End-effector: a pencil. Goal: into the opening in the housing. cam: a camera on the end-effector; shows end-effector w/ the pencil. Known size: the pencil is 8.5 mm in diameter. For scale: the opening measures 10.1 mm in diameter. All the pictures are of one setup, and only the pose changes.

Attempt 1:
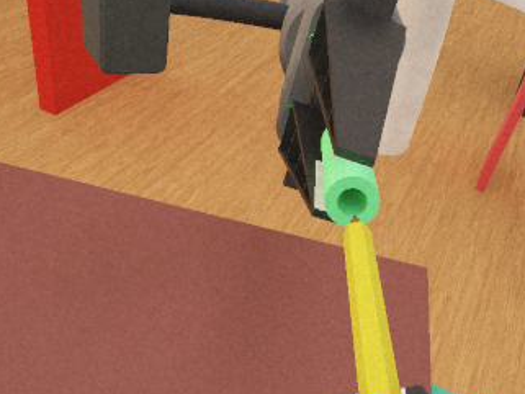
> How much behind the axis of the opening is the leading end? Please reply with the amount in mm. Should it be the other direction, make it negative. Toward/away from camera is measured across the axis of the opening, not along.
-0.3
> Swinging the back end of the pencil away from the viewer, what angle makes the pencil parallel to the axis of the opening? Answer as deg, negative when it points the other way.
0.1
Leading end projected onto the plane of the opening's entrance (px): (352, 201)
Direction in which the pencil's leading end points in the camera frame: [-0.09, -0.57, 0.81]

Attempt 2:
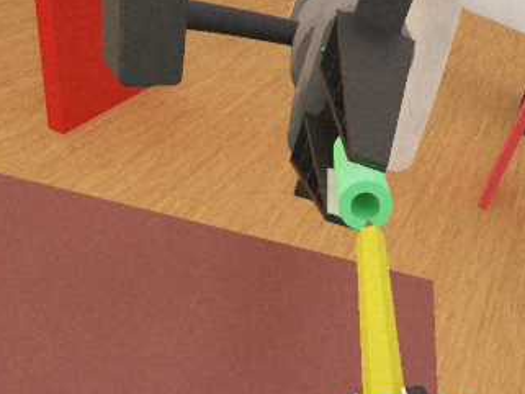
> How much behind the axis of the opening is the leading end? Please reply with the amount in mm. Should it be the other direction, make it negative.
-1.4
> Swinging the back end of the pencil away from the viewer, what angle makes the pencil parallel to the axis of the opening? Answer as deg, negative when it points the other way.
0.0
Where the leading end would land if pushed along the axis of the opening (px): (365, 202)
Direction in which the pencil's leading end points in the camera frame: [-0.05, -0.56, 0.83]

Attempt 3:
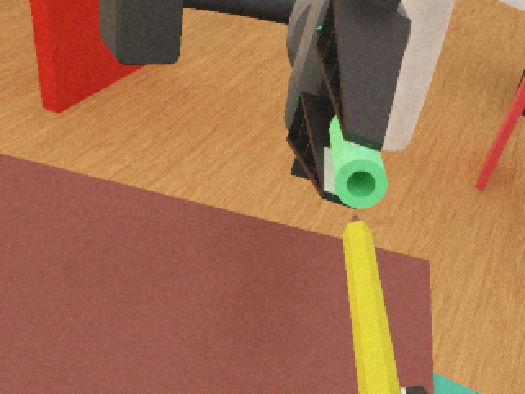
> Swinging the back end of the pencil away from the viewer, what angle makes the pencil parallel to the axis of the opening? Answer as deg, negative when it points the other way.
0.0
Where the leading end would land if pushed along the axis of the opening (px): (350, 185)
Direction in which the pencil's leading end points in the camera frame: [-0.09, -0.57, 0.81]

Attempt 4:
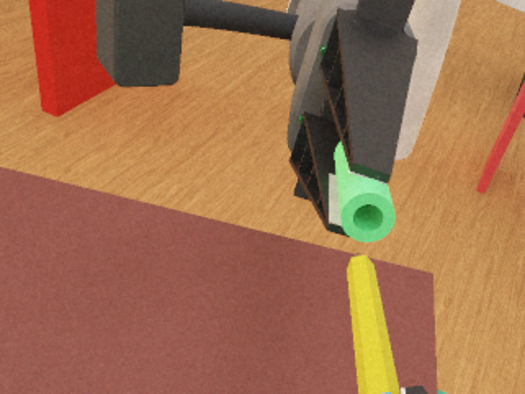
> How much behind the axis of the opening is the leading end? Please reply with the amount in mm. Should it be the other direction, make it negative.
7.4
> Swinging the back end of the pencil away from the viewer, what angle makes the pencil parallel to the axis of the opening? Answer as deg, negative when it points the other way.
9.0
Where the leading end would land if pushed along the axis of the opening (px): (356, 239)
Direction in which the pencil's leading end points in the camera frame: [-0.08, -0.44, 0.89]

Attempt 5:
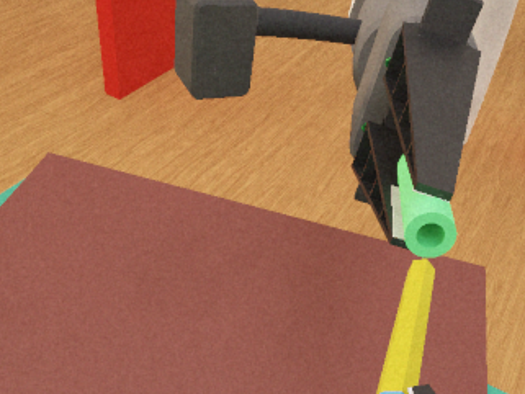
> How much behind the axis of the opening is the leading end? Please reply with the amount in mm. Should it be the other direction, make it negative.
-1.2
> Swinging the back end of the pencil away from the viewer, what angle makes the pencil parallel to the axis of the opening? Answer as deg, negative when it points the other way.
13.6
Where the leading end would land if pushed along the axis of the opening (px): (420, 234)
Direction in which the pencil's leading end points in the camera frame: [0.14, -0.42, 0.90]

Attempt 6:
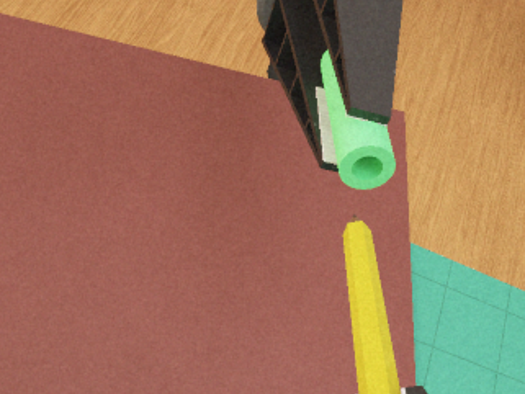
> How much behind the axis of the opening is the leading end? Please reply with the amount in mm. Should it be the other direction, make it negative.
6.2
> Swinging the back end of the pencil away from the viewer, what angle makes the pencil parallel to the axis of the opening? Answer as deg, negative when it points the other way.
20.8
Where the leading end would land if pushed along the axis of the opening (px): (349, 186)
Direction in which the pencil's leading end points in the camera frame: [-0.09, -0.57, 0.81]
